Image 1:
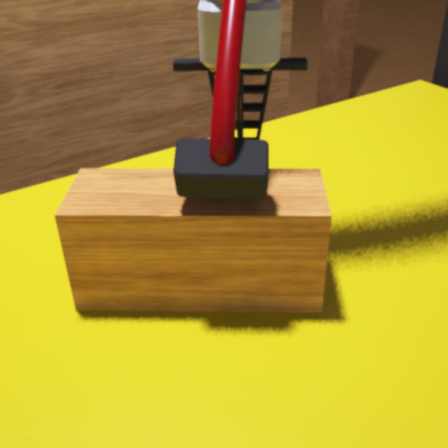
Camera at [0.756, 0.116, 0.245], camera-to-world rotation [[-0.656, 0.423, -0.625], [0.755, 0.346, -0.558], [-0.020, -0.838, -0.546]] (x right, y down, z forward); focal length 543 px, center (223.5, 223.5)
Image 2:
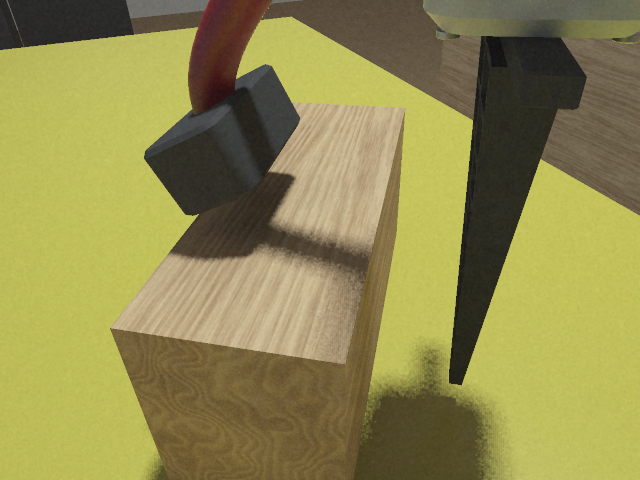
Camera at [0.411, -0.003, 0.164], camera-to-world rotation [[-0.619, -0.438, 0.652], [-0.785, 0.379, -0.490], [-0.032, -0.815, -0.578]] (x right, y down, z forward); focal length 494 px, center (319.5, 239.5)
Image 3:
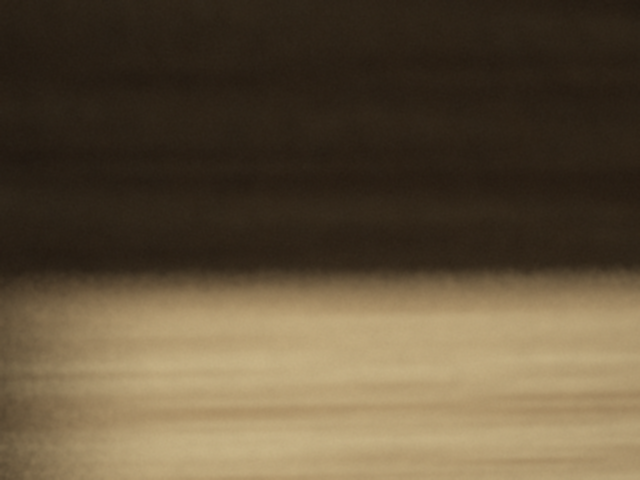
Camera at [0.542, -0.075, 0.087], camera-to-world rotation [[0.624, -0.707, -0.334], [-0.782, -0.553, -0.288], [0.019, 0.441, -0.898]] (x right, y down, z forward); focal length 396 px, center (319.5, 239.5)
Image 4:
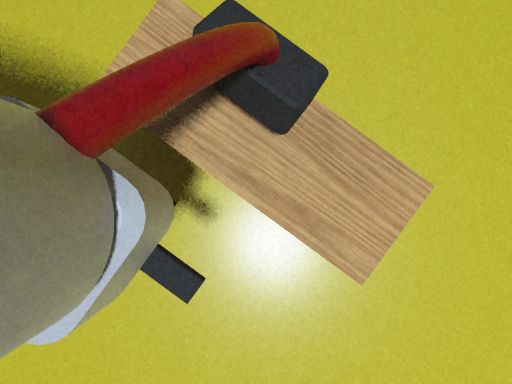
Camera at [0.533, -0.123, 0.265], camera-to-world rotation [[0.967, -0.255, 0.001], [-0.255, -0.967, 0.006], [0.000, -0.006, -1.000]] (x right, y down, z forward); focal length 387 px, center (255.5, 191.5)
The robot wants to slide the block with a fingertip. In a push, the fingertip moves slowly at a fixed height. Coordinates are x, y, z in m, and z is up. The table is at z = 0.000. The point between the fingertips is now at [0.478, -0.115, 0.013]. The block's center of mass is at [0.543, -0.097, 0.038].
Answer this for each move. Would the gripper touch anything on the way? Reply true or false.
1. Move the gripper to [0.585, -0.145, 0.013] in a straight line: true
